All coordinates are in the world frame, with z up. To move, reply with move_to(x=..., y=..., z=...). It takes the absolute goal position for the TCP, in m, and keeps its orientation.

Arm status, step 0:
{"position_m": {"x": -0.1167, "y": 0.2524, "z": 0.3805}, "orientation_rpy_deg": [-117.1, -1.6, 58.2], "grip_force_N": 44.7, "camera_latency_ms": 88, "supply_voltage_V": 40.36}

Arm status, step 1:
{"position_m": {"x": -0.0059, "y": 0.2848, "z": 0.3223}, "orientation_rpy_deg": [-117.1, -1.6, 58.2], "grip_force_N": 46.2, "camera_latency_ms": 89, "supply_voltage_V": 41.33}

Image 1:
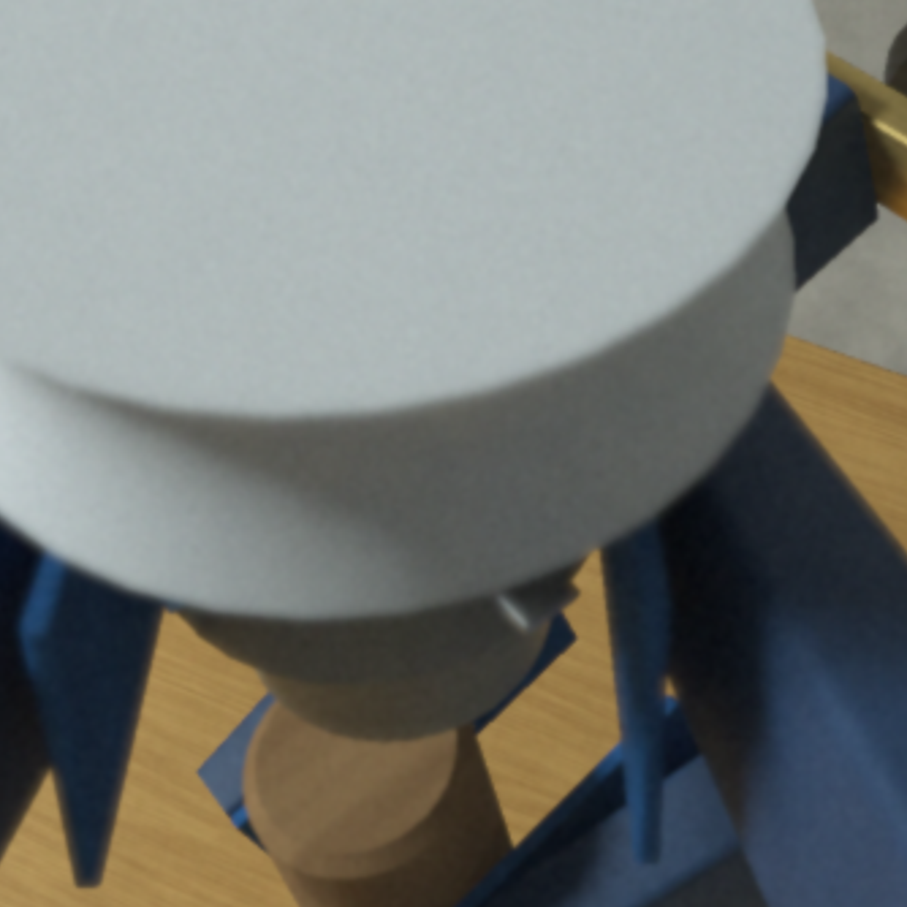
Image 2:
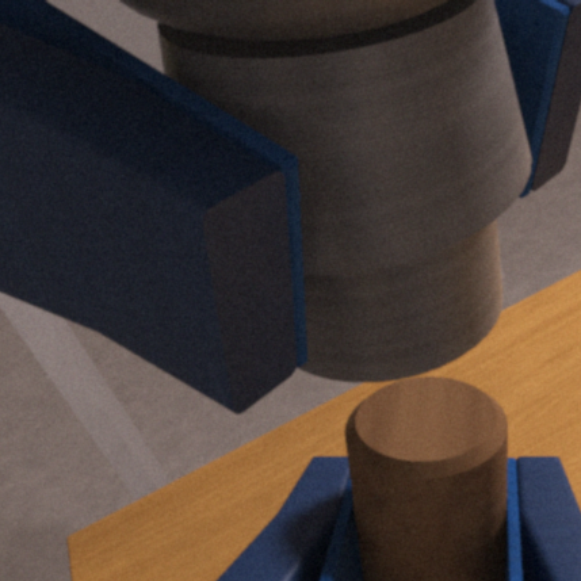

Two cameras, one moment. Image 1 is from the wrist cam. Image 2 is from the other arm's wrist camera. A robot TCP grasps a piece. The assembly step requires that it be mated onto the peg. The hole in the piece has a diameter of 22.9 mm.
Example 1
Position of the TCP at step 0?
{"x": -0.1167, "y": 0.2524, "z": 0.3805}
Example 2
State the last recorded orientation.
[-117.1, -1.6, 58.2]
